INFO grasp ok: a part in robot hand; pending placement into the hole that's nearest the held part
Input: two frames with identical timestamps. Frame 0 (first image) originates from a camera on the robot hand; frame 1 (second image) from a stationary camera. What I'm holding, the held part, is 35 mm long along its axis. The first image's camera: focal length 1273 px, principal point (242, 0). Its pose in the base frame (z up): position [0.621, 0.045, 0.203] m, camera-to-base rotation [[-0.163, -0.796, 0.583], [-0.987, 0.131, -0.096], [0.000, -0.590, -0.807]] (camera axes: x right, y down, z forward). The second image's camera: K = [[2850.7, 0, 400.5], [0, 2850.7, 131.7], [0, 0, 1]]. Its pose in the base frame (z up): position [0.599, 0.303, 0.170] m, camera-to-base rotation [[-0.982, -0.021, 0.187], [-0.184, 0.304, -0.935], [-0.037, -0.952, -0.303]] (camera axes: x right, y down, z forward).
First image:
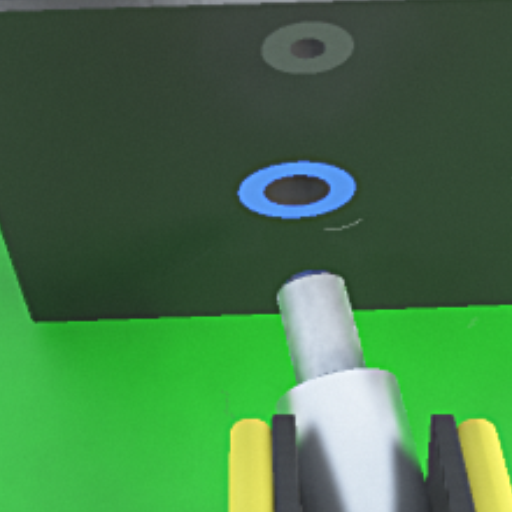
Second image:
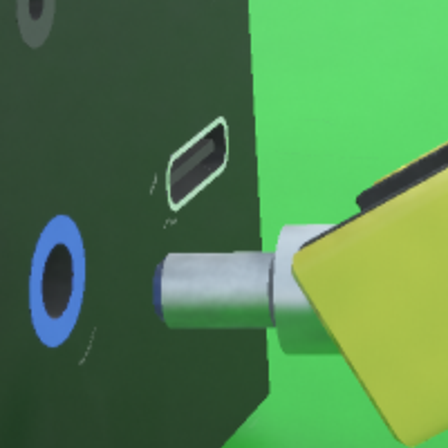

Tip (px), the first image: (308, 280)
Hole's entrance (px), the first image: (296, 190)
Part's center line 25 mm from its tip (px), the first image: (361, 495)
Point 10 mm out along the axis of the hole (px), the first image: (302, 266)
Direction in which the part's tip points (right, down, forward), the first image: [-0.19, -0.78, 0.60]
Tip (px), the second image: (159, 290)
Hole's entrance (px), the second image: (57, 281)
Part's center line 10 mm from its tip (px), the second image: (250, 290)
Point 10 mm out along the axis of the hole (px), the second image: (142, 287)
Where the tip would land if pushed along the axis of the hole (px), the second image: (60, 282)
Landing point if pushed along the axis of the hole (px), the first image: (301, 191)
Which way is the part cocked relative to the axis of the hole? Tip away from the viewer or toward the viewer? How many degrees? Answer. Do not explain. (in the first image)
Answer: Away, 1°
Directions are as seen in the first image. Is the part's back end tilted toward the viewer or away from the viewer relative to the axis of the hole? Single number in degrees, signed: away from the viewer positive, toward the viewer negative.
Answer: -1
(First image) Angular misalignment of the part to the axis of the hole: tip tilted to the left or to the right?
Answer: Left
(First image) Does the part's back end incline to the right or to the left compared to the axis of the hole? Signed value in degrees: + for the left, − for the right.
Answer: -9
